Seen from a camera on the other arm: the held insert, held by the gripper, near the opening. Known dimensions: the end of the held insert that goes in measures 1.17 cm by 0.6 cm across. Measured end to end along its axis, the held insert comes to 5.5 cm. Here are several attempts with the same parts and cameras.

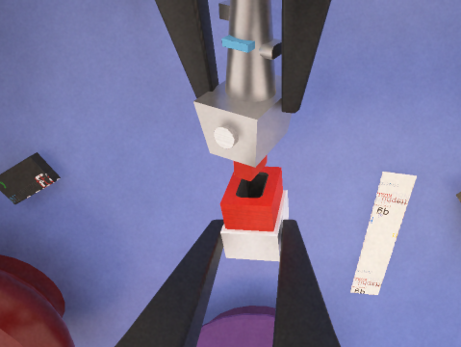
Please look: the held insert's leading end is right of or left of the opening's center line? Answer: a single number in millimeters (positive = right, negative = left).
0.1

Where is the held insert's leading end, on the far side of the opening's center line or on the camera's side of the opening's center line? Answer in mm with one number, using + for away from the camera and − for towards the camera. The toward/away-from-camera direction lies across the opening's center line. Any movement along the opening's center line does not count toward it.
-2.1

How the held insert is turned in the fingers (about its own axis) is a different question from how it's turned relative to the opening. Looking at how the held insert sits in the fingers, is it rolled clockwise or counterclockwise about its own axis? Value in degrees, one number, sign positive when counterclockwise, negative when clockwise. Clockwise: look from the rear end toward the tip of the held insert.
-16

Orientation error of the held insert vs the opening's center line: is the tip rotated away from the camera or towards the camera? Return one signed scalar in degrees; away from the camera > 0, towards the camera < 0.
2

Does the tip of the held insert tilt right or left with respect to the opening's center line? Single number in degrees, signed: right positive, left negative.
-6

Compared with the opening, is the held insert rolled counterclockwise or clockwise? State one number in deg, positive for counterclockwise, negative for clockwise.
-16
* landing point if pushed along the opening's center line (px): (253, 187)
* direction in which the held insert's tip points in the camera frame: [-0.10, 0.71, 0.70]

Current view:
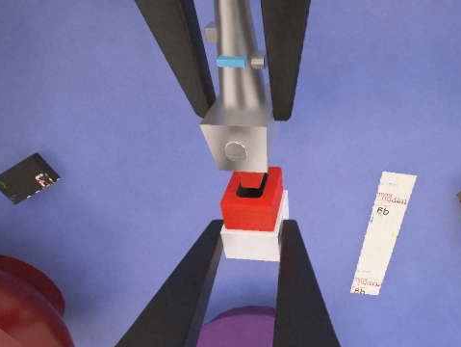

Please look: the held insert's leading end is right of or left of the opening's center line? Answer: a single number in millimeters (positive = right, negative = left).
0.8

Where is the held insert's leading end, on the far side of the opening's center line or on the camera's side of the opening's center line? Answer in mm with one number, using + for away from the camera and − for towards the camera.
0.0

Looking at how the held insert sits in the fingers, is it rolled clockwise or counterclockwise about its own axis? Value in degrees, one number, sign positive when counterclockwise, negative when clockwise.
0

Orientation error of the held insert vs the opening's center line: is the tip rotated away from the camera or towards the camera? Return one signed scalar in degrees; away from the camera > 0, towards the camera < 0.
0

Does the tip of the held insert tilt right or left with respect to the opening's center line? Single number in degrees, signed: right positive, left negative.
0

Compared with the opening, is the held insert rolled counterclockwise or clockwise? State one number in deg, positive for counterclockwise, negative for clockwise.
0
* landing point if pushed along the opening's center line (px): (254, 184)
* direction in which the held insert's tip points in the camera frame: [0.01, 0.72, 0.69]

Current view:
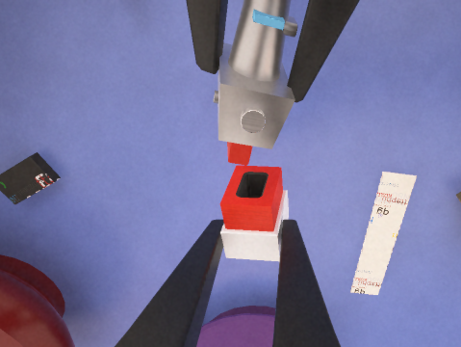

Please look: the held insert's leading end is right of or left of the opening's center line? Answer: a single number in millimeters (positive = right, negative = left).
-3.3

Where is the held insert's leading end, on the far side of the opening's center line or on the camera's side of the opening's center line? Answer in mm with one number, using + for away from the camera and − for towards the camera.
-3.0

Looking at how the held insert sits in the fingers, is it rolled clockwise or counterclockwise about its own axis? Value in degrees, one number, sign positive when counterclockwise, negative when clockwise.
16

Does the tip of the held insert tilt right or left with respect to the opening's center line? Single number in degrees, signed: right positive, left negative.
-17

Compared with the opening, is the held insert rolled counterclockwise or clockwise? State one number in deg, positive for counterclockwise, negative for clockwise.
16
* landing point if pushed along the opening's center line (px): (243, 190)
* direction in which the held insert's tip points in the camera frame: [-0.29, 0.70, 0.65]

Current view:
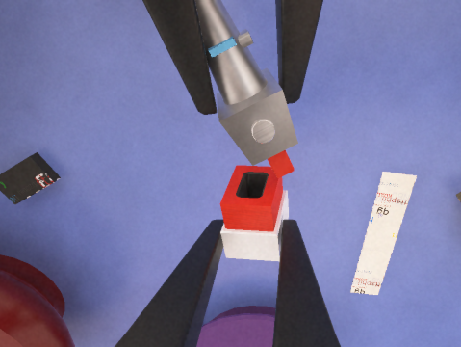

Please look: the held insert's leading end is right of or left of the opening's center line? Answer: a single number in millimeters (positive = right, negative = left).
10.3

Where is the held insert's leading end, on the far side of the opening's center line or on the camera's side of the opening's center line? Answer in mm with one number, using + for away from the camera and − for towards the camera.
-2.4

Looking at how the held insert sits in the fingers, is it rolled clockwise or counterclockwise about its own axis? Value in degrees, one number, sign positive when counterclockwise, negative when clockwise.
-1

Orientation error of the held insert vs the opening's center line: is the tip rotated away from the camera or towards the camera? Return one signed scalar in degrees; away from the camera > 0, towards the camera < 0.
-6

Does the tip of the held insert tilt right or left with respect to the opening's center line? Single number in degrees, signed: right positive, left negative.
21

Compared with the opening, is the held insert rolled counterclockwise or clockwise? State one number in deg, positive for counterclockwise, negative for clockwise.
20
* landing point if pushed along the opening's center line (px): (284, 185)
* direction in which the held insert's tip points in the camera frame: [0.38, 0.70, 0.60]

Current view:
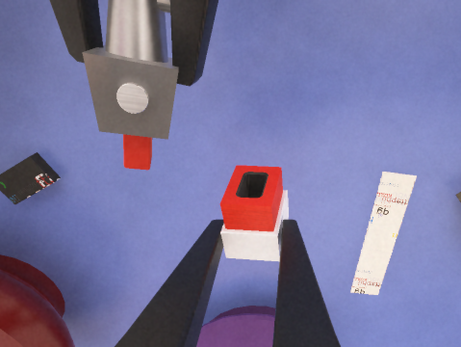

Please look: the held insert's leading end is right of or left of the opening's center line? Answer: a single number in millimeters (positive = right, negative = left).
-30.0

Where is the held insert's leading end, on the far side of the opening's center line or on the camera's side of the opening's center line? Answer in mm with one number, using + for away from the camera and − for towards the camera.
-7.6

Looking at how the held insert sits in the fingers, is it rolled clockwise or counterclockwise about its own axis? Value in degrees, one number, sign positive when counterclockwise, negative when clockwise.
22

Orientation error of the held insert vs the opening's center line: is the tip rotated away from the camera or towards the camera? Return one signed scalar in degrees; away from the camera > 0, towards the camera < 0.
-12

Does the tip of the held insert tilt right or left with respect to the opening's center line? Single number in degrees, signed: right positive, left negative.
-17

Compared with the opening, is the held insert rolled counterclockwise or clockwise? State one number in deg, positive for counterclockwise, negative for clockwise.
22
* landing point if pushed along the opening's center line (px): (160, 218)
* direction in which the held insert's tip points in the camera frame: [-0.20, 0.87, 0.45]

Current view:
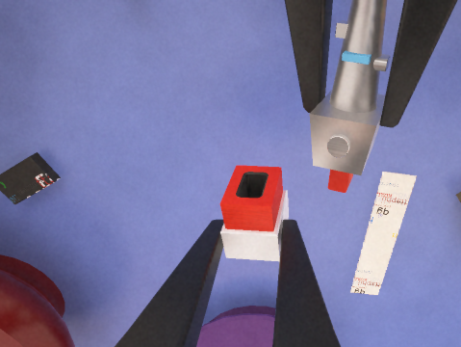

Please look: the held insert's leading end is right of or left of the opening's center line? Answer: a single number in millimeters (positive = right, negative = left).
28.9

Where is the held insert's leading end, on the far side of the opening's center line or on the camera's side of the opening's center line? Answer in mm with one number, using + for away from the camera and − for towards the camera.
-3.6

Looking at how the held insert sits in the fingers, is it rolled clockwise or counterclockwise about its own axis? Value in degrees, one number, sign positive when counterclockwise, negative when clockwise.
0

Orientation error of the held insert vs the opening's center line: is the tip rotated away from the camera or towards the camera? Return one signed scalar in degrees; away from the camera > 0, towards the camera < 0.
-6

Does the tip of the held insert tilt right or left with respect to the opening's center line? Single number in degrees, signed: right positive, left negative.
-5

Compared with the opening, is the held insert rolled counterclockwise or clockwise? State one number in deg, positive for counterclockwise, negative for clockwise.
-12
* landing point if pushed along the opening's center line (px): (340, 188)
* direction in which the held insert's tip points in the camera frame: [-0.07, 0.79, 0.61]
